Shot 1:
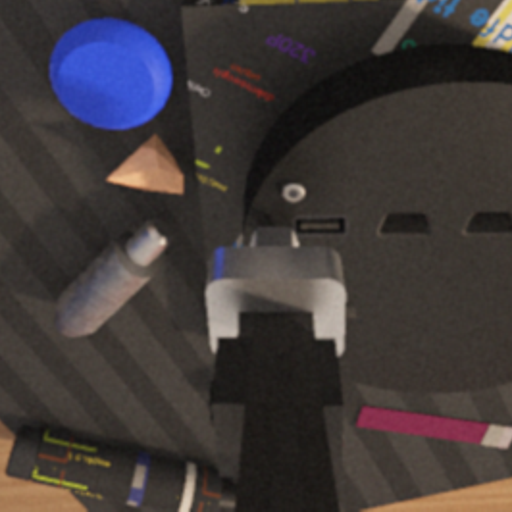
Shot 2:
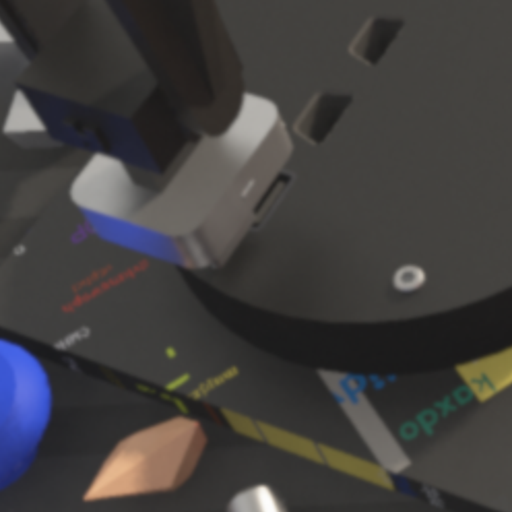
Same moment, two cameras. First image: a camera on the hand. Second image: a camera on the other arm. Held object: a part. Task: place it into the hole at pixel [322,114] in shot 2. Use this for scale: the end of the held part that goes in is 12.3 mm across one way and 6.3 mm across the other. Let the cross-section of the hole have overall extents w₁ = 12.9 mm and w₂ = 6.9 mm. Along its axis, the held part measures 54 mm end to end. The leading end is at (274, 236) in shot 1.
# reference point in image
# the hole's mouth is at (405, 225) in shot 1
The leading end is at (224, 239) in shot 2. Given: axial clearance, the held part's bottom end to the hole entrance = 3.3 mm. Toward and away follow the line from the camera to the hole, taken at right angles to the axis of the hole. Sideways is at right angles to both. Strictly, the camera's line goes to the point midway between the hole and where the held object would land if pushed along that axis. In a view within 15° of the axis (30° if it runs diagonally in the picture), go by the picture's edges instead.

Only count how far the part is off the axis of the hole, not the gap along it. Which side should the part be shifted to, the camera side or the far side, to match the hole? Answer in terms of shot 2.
The far side, 21.4 mm.

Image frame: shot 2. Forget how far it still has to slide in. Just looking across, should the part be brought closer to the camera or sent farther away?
farther away

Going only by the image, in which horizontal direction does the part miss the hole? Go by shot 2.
Leftward

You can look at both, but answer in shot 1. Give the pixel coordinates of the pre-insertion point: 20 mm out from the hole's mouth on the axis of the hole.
(422, 285)

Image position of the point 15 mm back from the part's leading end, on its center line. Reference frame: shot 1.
(275, 281)

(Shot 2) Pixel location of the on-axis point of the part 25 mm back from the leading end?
(178, 156)

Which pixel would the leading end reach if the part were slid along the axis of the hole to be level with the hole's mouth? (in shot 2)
(229, 249)

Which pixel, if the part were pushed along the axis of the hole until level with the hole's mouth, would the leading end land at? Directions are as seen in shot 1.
(273, 227)
